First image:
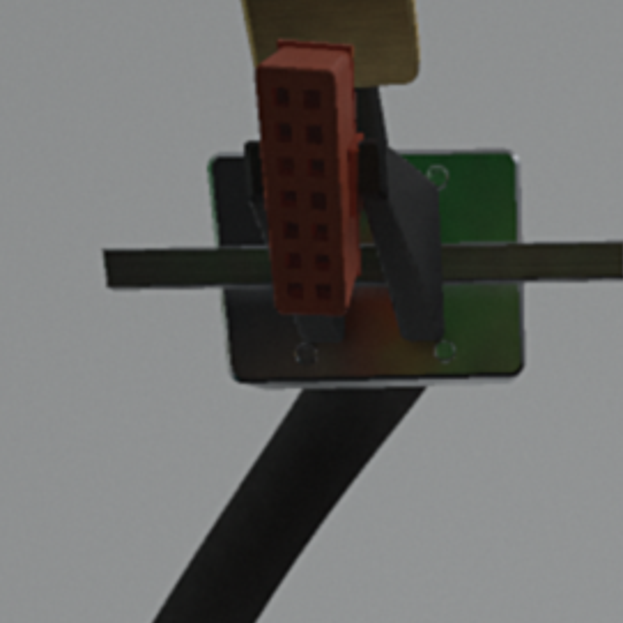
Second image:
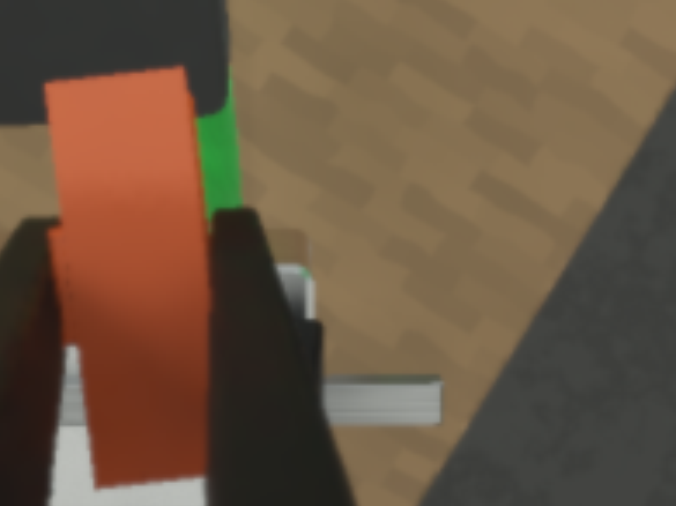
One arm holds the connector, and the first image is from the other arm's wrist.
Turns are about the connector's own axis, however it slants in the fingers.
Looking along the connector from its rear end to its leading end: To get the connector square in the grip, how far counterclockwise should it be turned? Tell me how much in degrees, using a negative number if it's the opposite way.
-4

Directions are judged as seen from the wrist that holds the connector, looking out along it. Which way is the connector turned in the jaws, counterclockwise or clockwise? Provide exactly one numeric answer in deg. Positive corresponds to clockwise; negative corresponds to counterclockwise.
-4

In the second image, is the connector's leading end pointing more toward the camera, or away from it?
Away

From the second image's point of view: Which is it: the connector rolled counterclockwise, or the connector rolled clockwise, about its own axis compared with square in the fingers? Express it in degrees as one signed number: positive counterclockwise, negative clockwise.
4

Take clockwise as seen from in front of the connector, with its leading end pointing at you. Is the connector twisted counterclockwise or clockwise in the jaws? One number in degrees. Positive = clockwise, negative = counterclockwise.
4
